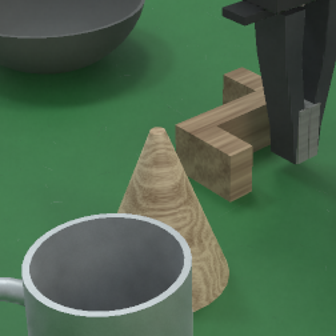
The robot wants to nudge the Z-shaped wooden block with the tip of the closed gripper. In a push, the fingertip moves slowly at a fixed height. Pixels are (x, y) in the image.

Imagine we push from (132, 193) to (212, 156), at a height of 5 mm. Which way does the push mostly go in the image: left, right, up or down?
right

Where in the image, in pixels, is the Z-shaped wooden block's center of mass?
(236, 129)

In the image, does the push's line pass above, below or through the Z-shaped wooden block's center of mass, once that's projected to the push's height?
Through it

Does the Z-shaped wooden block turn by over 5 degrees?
No
